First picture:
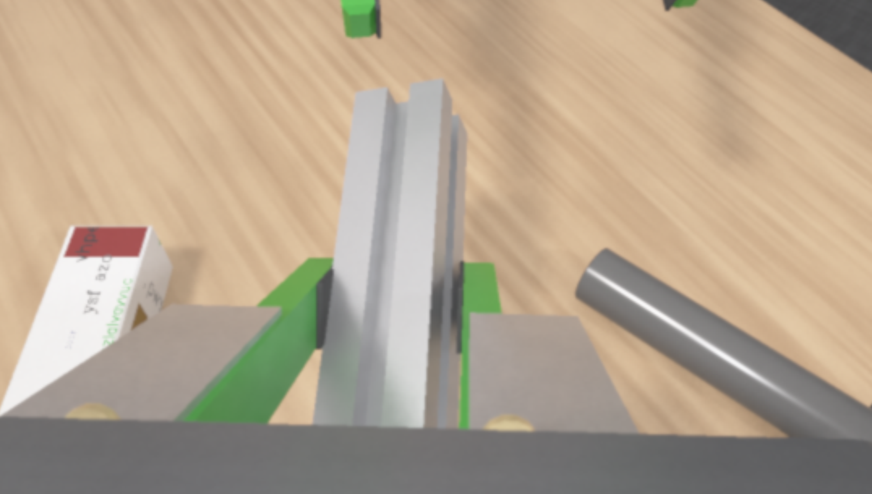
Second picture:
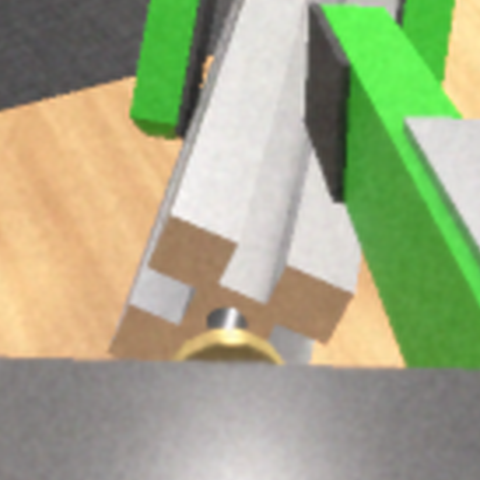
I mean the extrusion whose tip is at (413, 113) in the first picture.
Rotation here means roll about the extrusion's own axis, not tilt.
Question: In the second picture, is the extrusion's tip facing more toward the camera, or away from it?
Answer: Toward
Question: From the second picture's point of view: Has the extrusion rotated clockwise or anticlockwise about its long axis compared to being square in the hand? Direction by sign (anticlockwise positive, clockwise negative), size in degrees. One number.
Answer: -16
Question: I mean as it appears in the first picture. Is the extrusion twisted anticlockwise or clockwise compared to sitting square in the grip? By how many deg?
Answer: Anticlockwise, 16°
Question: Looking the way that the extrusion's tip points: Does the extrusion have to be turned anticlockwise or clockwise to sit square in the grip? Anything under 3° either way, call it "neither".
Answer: Clockwise
